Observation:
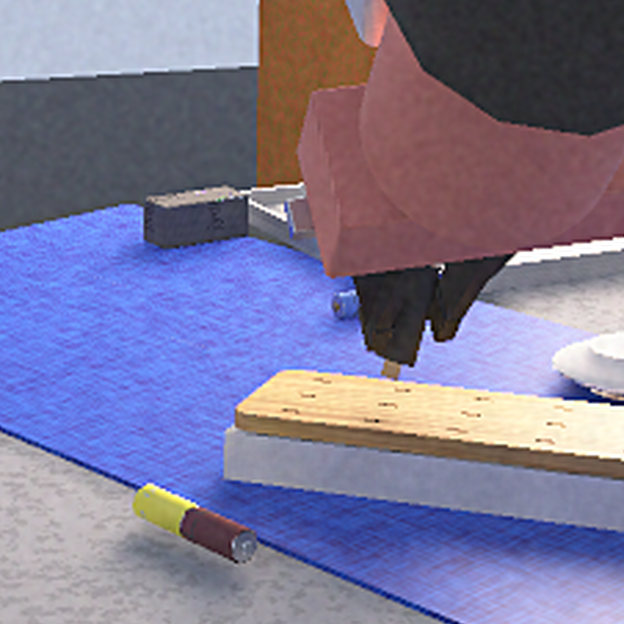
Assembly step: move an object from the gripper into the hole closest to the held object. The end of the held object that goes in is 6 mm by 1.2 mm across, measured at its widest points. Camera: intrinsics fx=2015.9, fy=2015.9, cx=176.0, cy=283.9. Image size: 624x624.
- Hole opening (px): (387, 404)
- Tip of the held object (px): (389, 378)
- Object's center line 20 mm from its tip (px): (405, 319)
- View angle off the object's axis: 73°
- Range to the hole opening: 65.3 cm
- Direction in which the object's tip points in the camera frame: [-0.22, 0.94, 0.27]
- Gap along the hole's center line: 9 mm
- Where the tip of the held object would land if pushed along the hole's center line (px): (388, 404)
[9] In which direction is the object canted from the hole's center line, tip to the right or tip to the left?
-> Left
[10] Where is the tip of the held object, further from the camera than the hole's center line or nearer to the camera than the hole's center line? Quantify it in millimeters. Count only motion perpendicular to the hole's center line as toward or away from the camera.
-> Hard to tell from this view: somewhere between 6 mm nearer and 8 mm further. I'd look again from closer, or from another side.
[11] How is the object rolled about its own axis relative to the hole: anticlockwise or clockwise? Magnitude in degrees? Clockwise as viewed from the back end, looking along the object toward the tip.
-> Hard to tell from this view: somewhere between 45° clockwise and 23° anticlockwise. I'd look again from closer, or from another side.
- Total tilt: 12°
